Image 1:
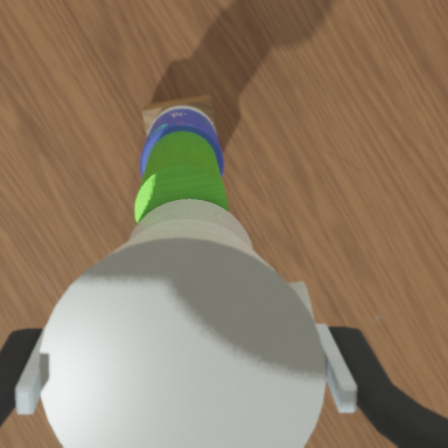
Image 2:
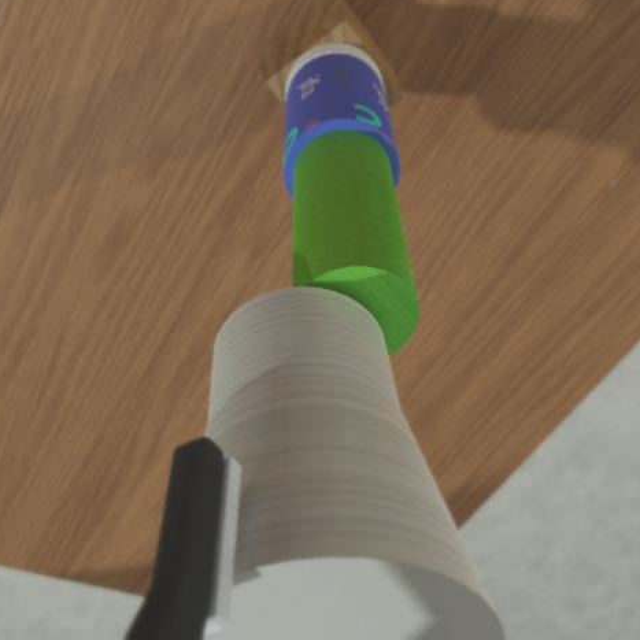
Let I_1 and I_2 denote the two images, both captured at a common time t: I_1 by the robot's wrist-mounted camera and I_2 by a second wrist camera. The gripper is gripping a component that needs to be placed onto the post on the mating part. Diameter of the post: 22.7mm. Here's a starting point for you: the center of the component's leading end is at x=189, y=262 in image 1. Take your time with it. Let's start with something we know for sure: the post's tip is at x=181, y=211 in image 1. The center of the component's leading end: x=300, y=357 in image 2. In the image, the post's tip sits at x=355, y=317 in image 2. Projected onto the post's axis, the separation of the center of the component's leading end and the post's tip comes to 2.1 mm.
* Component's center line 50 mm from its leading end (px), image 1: x=182, y=355
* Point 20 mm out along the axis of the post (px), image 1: x=181, y=238
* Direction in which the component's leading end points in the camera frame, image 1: [0.04, -0.15, 0.99]
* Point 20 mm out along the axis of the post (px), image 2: x=363, y=399
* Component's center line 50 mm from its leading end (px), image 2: x=318, y=610
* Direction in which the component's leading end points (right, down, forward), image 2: [-0.05, -0.59, 0.81]
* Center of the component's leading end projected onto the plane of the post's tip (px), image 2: x=300, y=349
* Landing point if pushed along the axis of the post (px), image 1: x=189, y=259

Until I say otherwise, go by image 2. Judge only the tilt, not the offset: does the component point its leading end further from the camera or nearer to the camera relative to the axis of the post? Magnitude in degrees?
Further, 3 deg

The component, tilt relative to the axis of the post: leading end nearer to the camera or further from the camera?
Further

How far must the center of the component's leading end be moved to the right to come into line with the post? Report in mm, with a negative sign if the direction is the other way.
10.3

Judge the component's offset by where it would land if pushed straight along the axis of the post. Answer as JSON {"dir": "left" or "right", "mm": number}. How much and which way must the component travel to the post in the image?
{"dir": "right", "mm": 10.3}

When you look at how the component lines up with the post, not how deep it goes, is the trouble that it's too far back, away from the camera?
Yes

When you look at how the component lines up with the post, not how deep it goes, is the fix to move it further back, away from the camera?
No

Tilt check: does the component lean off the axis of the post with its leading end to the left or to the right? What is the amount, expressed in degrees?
Left, 3 deg

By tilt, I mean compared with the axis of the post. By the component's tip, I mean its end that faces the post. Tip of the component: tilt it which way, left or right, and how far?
3° to the right

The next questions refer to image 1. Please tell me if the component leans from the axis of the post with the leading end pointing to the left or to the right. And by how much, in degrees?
Right, 2 deg

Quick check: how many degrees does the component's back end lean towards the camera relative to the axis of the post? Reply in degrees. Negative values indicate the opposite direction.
4

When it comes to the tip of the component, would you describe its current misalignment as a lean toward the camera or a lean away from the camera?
Away
